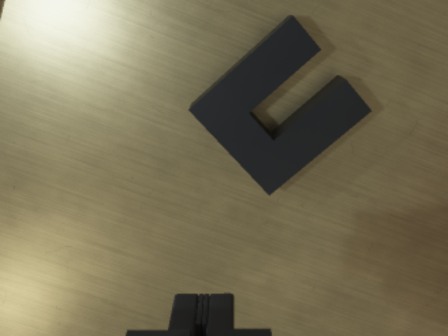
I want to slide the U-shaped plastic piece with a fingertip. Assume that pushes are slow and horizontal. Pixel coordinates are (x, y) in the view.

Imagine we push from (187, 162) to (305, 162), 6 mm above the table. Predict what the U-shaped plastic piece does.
It slides, and turns counterclockwise by about 35° (seen from above).

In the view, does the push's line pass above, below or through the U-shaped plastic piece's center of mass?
Below it

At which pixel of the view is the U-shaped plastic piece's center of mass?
(274, 110)

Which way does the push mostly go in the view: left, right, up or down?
right
